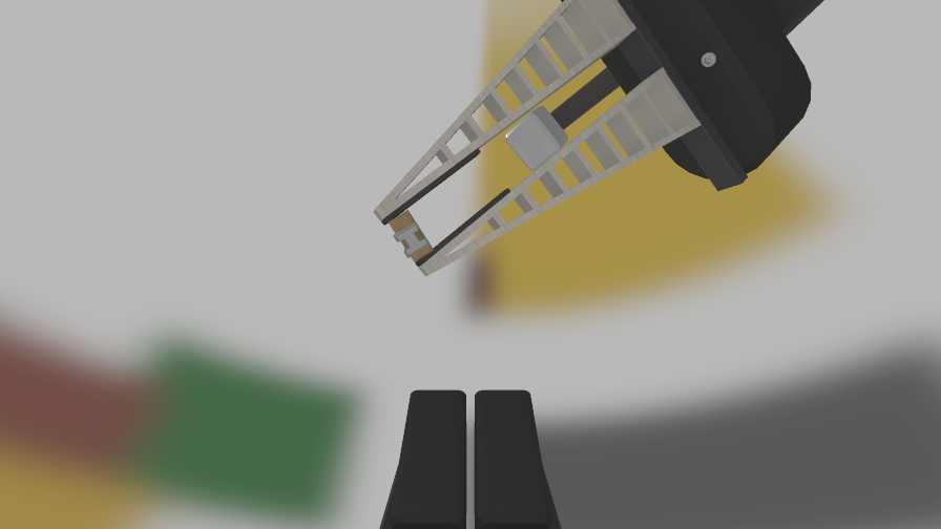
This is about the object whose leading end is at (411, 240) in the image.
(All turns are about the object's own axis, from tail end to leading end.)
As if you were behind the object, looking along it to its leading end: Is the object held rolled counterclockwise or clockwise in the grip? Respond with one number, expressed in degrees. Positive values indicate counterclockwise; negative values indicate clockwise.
6
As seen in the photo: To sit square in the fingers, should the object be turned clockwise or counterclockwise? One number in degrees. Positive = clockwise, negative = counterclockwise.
-6
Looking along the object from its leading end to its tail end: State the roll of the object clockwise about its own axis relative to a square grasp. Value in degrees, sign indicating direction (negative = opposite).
6
